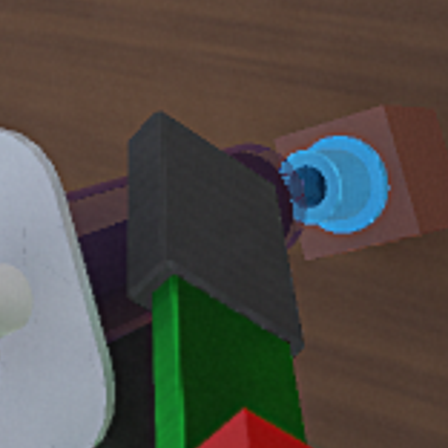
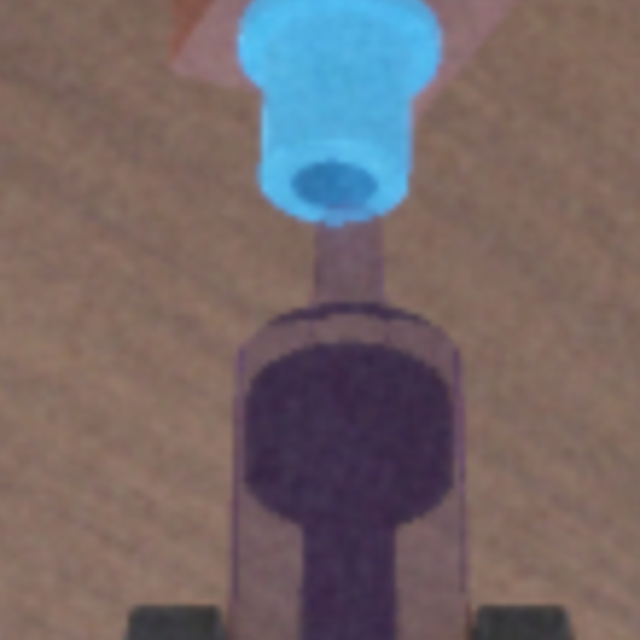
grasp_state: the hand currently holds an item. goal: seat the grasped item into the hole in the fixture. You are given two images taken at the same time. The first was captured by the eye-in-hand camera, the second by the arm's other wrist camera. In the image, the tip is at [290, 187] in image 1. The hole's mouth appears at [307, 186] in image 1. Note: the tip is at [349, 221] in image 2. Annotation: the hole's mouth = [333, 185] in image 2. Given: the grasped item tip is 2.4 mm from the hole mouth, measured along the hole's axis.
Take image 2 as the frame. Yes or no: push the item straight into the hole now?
No. Tilt the item's back end 7 degrees away from the camera, pivoting on its tip. Move the item 1.2 mm left and 1.0 mm toward the camera. Then slide it straight in.
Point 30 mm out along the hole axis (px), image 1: [204, 195]
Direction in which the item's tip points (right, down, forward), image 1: [0.52, 0.02, 0.85]
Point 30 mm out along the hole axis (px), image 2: [318, 561]
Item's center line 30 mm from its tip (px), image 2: [349, 575]
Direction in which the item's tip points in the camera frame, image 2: [0.00, -0.85, 0.53]
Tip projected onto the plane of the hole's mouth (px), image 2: [350, 193]
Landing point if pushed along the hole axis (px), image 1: [297, 186]

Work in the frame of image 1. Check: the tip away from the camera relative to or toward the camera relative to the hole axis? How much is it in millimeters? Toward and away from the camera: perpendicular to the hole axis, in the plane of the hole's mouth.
Away, 1.5 mm

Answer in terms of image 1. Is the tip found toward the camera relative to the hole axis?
No
